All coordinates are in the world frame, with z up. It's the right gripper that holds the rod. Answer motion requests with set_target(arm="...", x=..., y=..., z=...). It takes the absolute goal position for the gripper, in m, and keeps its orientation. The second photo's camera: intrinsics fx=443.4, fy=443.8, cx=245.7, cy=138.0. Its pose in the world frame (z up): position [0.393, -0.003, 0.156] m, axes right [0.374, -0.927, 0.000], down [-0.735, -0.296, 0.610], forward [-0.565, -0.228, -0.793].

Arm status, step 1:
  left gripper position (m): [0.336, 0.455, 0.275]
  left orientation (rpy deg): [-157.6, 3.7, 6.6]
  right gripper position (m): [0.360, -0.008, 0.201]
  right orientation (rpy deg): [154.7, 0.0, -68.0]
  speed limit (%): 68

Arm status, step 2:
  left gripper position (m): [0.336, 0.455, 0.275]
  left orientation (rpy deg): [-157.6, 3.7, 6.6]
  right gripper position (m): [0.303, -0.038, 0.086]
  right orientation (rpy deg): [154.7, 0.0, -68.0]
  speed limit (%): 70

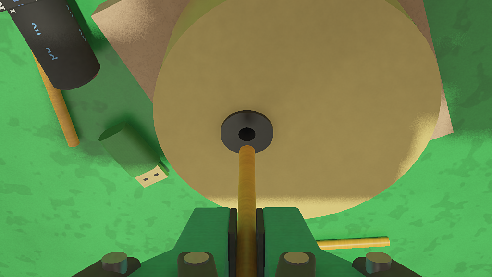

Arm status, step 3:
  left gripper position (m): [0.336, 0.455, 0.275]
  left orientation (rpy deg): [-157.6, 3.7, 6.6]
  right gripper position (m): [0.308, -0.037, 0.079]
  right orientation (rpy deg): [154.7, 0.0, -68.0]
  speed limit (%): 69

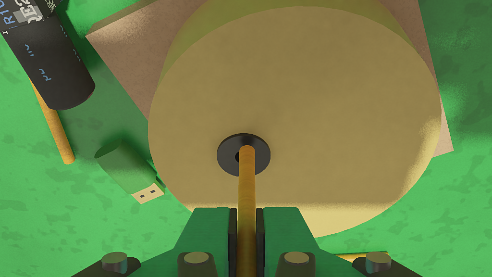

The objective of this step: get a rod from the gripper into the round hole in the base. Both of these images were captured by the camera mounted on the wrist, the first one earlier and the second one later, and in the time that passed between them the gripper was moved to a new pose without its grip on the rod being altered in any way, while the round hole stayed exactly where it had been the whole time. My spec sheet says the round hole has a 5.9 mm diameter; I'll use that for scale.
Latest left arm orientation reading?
[-157.6, 3.7, 6.6]
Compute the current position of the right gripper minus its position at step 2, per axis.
[0.005, 0.001, -0.007]
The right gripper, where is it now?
[0.308, -0.037, 0.079]
